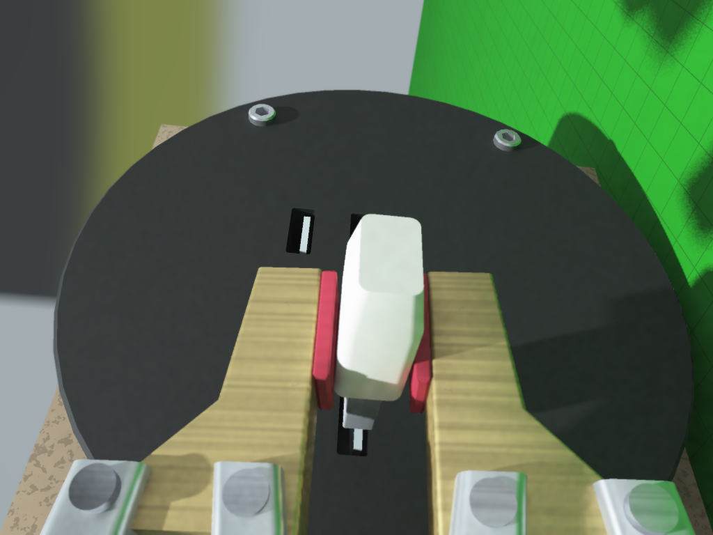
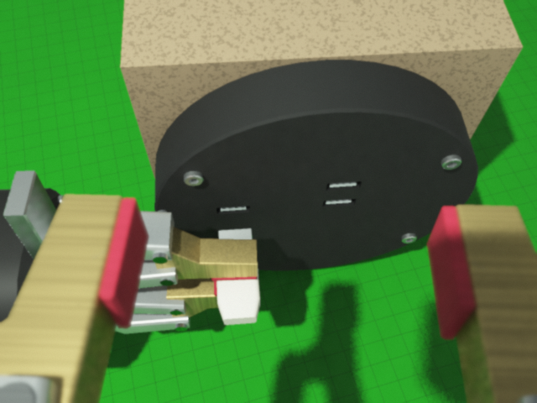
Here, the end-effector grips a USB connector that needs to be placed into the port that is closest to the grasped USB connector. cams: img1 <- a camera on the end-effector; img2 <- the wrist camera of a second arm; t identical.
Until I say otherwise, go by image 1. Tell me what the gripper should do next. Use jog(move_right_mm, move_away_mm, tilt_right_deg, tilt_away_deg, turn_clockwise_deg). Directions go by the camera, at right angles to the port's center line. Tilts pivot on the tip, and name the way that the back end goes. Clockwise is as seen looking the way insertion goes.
jog(0.0, -0.2, 0, 0, 0)
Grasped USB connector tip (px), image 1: (359, 392)
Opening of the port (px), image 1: (353, 418)
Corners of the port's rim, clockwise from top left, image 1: (340, 382), (369, 385), (368, 456), (336, 454)
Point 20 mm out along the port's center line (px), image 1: (367, 357)
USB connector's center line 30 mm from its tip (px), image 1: (386, 272)
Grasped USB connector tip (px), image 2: (235, 231)
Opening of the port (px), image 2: (233, 210)
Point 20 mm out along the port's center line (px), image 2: (236, 259)
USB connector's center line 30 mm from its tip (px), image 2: (239, 310)
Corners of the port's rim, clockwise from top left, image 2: (216, 208), (249, 205), (250, 212), (217, 214)
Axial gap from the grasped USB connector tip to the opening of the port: 9.1 mm
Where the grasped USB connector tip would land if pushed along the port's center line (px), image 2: (233, 210)
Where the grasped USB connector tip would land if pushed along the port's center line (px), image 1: (353, 417)
